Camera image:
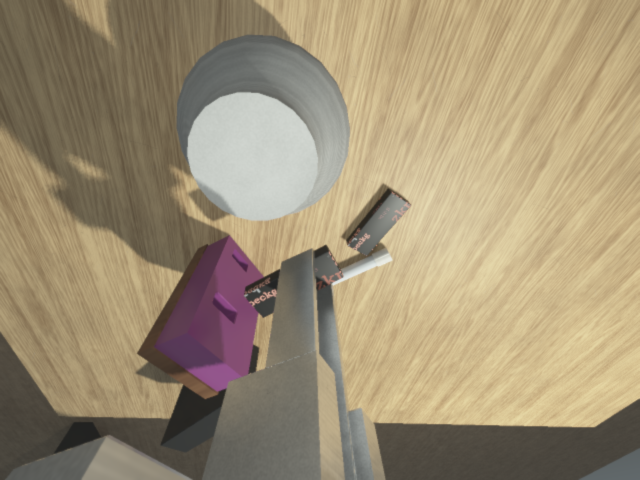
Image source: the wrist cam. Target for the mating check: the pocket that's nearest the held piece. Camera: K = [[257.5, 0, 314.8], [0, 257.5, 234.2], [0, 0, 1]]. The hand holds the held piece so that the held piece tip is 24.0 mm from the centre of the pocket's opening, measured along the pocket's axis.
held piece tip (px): [254, 302]
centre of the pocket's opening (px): [225, 307]
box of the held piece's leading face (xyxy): [243, 287, 263, 317]
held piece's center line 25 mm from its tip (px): [288, 285]
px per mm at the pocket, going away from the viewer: 0.9
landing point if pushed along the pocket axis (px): [223, 315]
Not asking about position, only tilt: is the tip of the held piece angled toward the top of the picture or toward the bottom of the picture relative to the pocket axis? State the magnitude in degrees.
4° down
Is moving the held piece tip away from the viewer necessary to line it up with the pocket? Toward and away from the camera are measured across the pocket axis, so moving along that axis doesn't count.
yes
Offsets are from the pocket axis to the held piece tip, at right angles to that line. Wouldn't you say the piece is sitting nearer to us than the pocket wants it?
Yes
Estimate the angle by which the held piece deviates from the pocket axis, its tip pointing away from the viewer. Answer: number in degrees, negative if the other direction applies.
-5
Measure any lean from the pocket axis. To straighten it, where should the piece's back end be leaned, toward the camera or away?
It should be leaned toward the camera.
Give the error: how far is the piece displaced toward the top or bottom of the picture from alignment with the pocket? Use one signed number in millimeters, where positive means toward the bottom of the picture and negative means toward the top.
+4.2 mm
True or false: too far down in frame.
True
